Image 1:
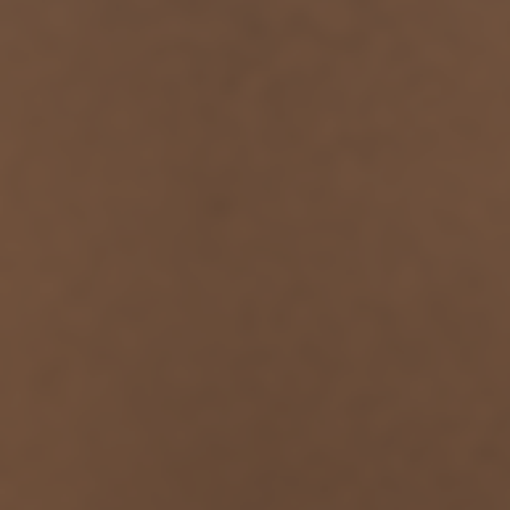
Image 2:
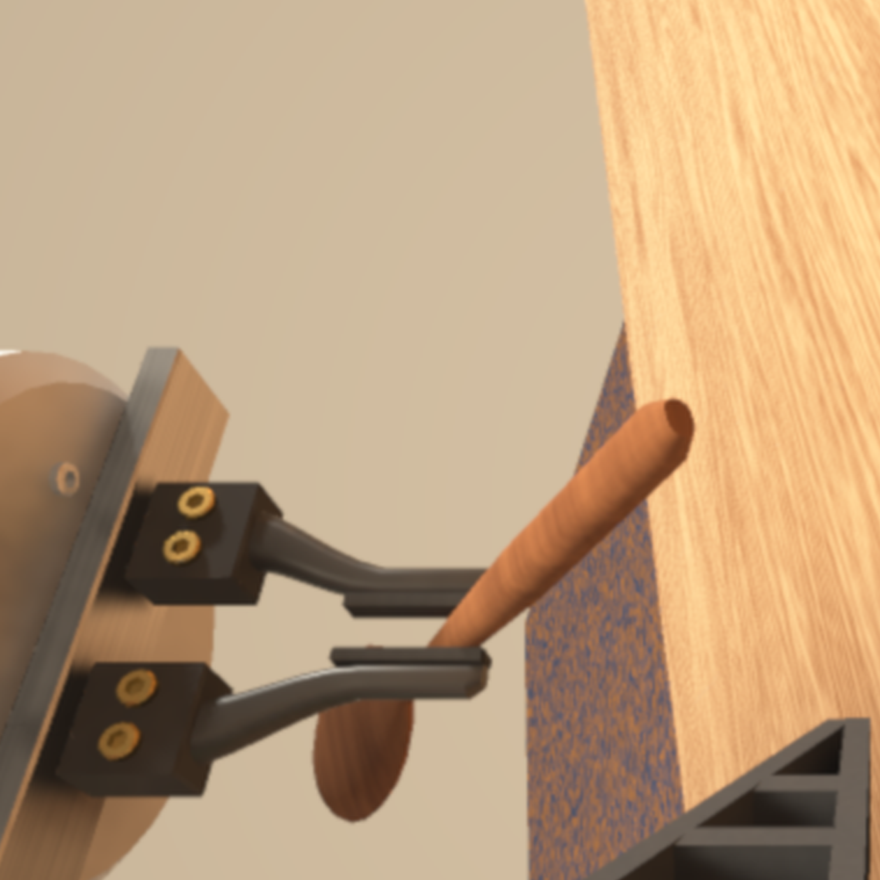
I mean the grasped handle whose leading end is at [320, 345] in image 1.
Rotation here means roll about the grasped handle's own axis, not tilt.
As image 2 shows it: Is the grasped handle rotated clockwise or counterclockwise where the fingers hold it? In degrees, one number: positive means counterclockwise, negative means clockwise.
+20
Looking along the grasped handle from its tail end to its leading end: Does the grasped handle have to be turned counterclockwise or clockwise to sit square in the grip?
counterclockwise
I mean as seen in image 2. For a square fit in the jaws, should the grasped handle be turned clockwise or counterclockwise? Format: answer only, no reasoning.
clockwise
